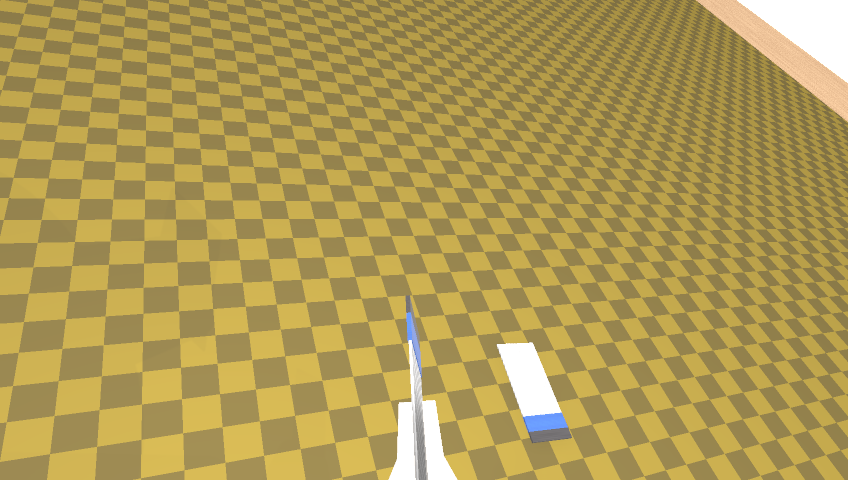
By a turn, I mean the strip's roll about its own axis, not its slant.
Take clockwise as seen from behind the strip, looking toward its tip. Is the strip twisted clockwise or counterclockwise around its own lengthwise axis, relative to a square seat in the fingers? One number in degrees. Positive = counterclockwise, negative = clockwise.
5
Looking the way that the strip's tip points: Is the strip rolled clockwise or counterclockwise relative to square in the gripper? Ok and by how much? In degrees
5° counterclockwise
